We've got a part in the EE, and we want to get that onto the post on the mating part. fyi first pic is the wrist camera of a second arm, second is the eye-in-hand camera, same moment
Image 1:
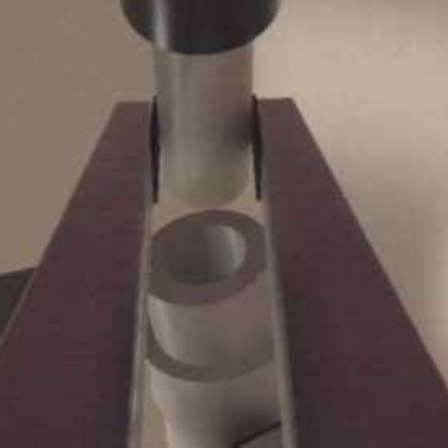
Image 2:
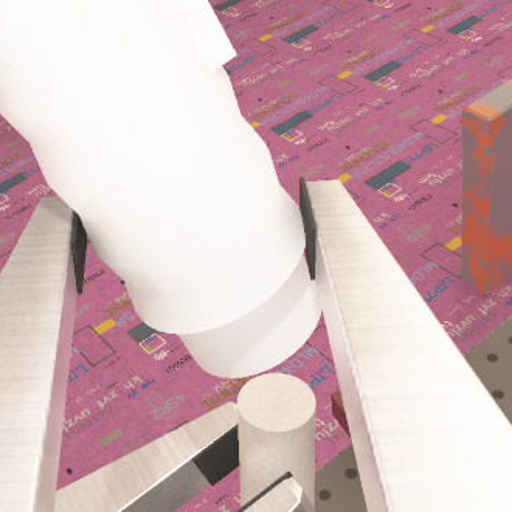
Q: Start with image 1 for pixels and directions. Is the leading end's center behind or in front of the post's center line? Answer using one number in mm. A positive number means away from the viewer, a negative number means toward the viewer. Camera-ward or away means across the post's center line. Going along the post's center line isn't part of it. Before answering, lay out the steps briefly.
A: Image 1: leading end at [203, 253], post at [207, 170]
Image 2: leading end at [256, 320], post at [276, 401]
Let g be the gap along the axis, d the offset away from image 1's camera, and s the offset to the right in image 1
s ≈ -1.2 mm
In image 1 it looks 15.2 mm out along the axis: 0.51 g - 0.86 d - 0.01 s = 15.2
In image 2 it looks 13.4 mm out along the axis: 0.7 g + 0.34 d + 0.63 s = 13.4
Solving: g = 22.4 mm, d = -4.4 mm
Final answer: -4.4
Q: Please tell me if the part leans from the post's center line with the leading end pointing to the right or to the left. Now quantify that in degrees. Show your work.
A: Leading end at [203, 253]
30 mm back along its center line: [231, 367]
If it were straight, that would be at [206, 319]
The difference has a component of 22.6 px to the right
At about 4.95 px/mm, that's 22.6 / 4.95 = 4.6 mm
Its tail end leans asin(4.6 / 30) = 9° that way, so its leading end points to the left
Final answer: left, 9°
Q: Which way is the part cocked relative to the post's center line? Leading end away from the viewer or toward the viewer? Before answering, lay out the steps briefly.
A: Leading end at [203, 253]
30 mm back along its center line: [231, 367]
If it were straight, that would be at [206, 319]
The difference has a component of 54.2 px toward the viewer
At about 4.84 px/mm, that's 54.2 / 4.84 = 11.2 mm
Its tail end leans asin(11.2 / 30) = 22° that way, so its leading end points away from the viewer
Final answer: away
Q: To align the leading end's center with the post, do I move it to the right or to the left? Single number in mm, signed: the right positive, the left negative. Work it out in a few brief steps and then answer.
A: Leading end at [203, 253], post at [207, 170]
Gap along the axis ≈ 22.3 mm
Pushed straight on, it lands at [201, 193]
Its miss has a component of 6.9 px to the left
Scale that way ≈ 5.94 px/mm
Offset = 6.9 / 5.94 = 1.2 mm
Final answer: 1.2
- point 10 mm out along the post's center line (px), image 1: [208, 199]
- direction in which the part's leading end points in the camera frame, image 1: [-0.17, -0.86, -0.48]
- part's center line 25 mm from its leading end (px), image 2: [192, 217]
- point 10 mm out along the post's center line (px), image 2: [275, 361]
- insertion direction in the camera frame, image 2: [0.04, 0.88, 0.47]
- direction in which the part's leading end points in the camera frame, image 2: [0.44, 0.78, 0.44]
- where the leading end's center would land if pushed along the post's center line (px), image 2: [258, 413]
